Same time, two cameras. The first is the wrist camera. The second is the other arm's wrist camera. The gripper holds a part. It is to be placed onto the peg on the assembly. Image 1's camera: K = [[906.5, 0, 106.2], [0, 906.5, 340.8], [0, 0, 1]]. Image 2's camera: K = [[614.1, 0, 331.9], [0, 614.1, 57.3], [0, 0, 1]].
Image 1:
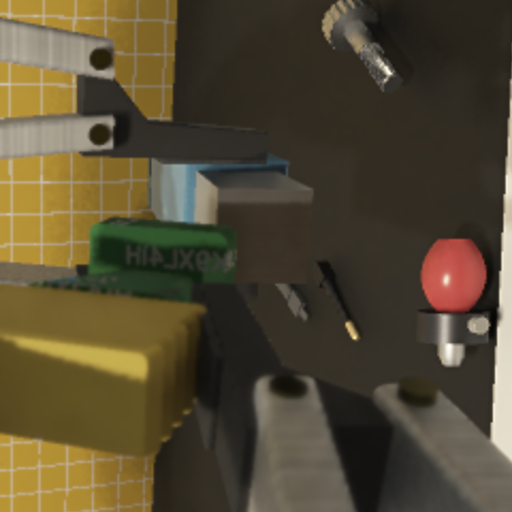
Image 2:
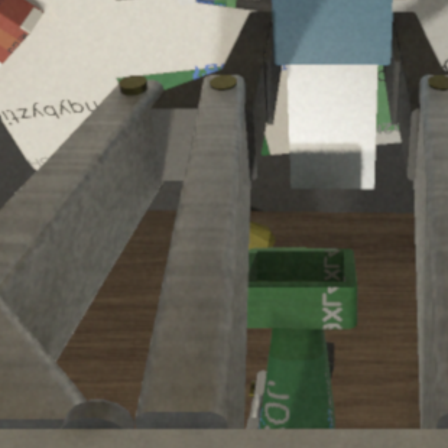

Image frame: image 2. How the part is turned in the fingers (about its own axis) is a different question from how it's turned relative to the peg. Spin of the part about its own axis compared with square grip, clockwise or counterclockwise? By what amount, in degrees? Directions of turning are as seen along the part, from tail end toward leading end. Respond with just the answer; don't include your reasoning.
0°

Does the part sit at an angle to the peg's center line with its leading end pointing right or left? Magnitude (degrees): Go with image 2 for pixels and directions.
1° right

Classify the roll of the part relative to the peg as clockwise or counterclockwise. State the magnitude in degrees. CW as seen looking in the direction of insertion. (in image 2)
0°

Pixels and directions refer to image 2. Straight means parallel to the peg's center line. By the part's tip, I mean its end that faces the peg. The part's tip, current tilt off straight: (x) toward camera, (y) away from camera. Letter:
y

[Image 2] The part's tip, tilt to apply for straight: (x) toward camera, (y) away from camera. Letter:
x

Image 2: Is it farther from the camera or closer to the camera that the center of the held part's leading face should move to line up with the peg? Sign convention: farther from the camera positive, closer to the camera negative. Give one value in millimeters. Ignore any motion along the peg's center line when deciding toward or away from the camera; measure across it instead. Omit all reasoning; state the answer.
19.6
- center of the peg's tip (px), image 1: [262, 236]
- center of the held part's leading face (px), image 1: [167, 287]
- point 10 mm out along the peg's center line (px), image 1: [273, 246]
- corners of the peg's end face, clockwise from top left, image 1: [218, 188], [313, 190], [305, 283], [213, 282]
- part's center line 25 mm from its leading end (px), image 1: [122, 321]
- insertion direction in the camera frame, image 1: [-0.04, -0.29, 0.96]
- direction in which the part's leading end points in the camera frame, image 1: [0.35, -0.27, 0.90]
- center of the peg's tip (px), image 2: [332, 166]
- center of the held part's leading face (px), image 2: [298, 265]
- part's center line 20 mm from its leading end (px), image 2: [297, 357]
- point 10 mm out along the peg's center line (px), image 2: [332, 200]
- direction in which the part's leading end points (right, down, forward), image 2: [0.00, -1.00, 0.01]
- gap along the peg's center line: 12.6 mm
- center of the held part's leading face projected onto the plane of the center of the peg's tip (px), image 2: [296, 217]
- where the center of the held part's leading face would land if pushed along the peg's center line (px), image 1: [161, 273]
